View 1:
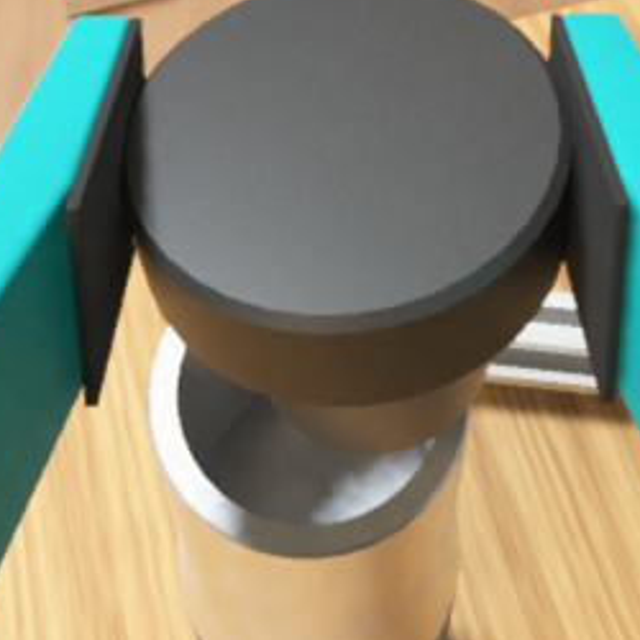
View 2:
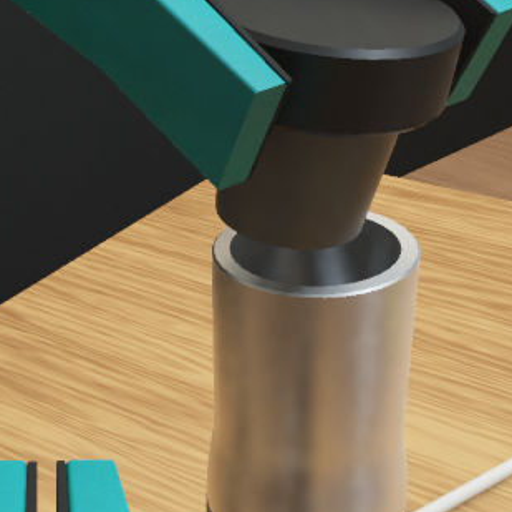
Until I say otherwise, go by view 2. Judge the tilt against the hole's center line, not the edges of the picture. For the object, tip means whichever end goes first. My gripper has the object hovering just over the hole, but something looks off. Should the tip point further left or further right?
Further right.

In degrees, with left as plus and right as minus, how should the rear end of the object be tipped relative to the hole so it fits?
+9°

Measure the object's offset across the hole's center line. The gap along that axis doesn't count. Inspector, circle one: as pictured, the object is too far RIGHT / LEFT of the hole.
Left

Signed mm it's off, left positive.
4 mm

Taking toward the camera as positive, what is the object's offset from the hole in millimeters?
5 mm

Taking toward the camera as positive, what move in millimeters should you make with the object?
-5 mm

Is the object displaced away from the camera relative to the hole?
No
